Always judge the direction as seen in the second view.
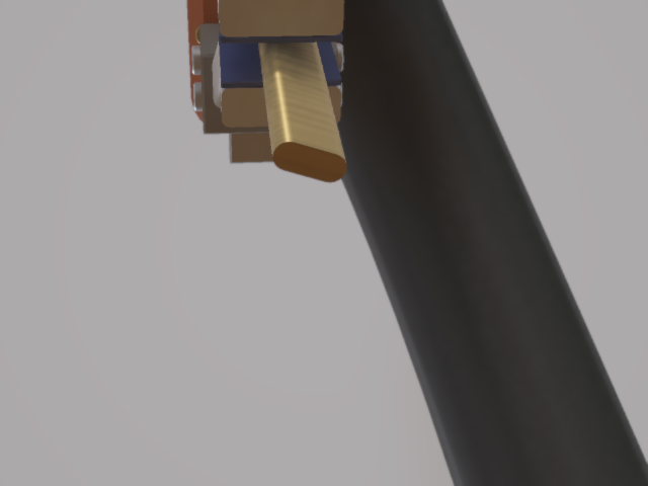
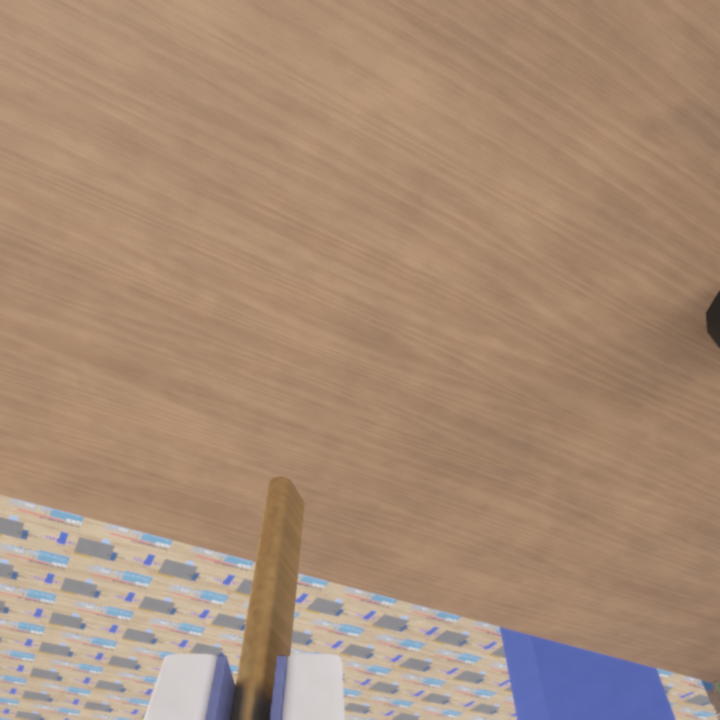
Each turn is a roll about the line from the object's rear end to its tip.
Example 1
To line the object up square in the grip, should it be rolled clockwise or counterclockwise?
Clockwise
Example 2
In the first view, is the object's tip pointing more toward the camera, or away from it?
Toward
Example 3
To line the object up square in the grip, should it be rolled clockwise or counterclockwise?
Clockwise
